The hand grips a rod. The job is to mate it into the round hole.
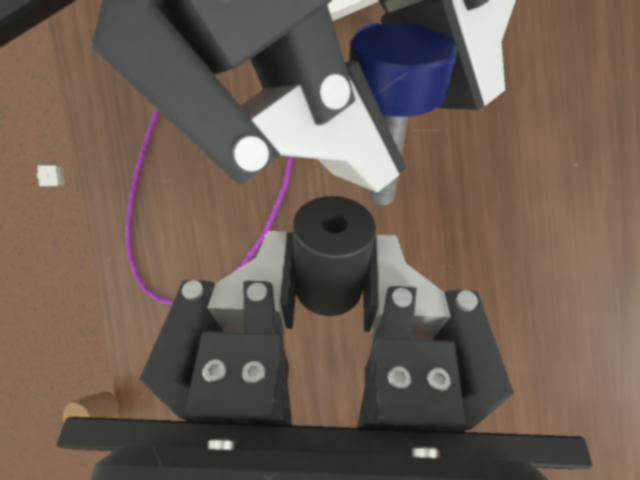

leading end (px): (381, 199)
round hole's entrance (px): (334, 223)
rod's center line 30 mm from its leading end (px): (398, 72)
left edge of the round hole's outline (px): (321, 221)
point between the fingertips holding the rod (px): (412, 134)
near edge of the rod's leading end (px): (380, 205)
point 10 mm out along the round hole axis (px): (337, 192)
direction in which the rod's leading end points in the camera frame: [0.00, 0.65, 0.76]
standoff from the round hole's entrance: 4.3 mm
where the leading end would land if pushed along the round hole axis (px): (378, 211)
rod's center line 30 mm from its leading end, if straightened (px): (407, 74)
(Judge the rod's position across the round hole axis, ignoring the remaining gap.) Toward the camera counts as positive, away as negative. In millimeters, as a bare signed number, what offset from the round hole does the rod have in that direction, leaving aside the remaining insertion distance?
-6.0
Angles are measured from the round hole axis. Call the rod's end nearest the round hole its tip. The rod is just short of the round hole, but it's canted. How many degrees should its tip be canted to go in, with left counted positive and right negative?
+3.1°
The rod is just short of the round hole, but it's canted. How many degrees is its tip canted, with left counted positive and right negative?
-3.1°
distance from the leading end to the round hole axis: 11.6 mm
